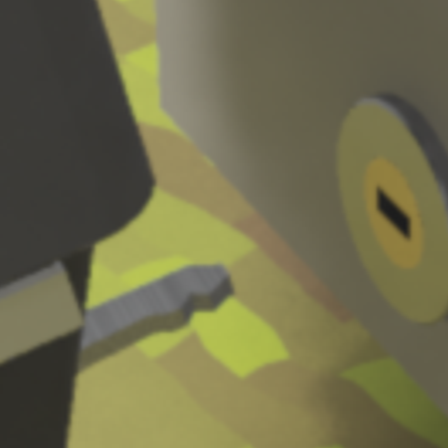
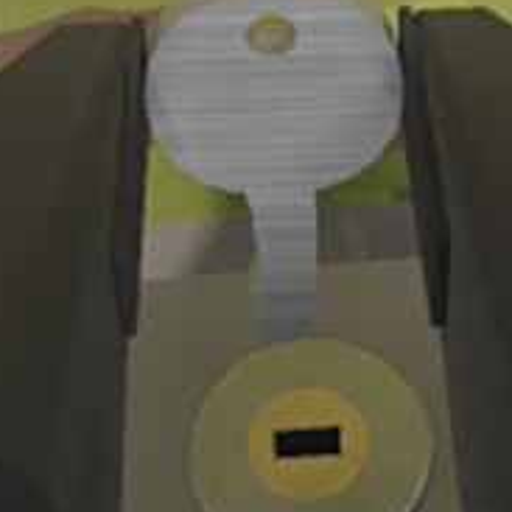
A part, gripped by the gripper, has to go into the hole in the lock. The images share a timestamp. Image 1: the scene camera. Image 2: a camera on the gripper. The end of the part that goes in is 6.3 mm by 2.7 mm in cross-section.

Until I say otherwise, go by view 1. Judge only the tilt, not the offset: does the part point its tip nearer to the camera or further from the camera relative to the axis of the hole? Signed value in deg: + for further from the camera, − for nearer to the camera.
-13
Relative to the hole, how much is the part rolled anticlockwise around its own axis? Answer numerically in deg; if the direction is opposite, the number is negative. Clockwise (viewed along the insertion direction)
1
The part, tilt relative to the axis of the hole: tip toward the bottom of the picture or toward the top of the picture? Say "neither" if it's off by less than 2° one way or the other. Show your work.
Tip at (229, 278)
10 mm back along its center line: (141, 317)
If it were straight, that would be at (142, 306)
The difference has a component of 10.5 px toward the bottom of the picture
At about 9.72 px/mm, that's 10.5 / 9.72 = 1.1 mm
Its tail end leans asin(1.1 / 10) = 6° that way, so its tip points toward the top of the picture
So: up
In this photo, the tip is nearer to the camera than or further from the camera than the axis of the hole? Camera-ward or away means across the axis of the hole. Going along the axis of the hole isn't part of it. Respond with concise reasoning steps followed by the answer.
View 1: tip at (229, 278), hole at (393, 213)
View 2: tip at (283, 332), hole at (307, 442)
Let g be the gap along the axis, d the offset away from view 1's camera, and s the offset downward in view 1
s ≈ 1.2 mm
In view 1 it looks 18.3 mm out along the axis: 0.91 g + 0.42 d = 18.3
In view 2 it looks 0.3 mm across the axis (right is positive): 0.88 d - 0.47 s = 0.3
Solving: g = 19.7 mm, d = 1.0 mm
So: further
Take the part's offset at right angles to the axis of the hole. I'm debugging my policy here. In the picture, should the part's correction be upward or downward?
Upward
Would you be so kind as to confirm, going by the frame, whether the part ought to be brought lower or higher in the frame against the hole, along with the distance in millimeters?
Higher, 1.2 mm
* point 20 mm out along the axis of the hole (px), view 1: (226, 266)
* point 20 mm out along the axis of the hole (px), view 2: (282, 346)
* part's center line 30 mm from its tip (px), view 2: (272, 74)
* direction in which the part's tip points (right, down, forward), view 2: [0.06, 0.78, 0.62]
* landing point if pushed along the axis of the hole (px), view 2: (307, 428)
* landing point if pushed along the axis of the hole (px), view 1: (393, 225)
